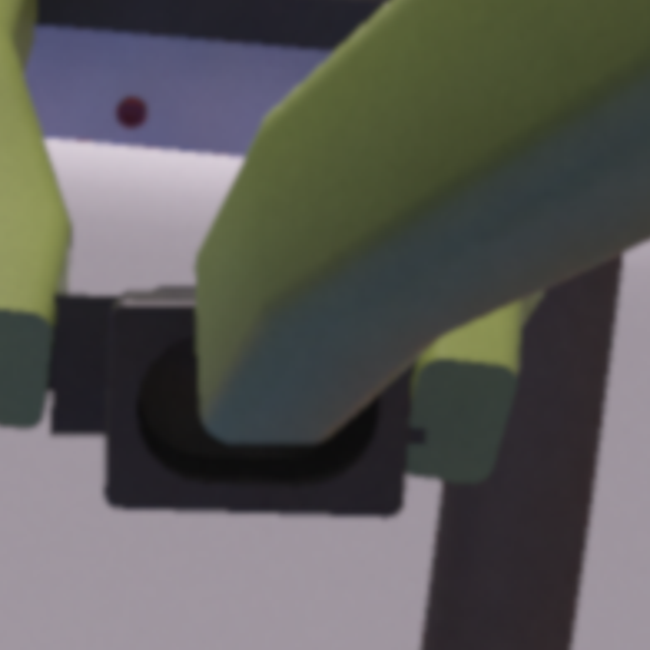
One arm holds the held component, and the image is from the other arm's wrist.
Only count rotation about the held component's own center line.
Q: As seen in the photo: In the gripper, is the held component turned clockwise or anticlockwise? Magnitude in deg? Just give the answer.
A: anticlockwise, 5°
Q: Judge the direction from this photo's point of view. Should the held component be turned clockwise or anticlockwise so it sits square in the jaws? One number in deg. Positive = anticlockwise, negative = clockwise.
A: -5
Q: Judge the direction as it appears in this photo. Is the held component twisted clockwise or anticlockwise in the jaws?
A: anticlockwise
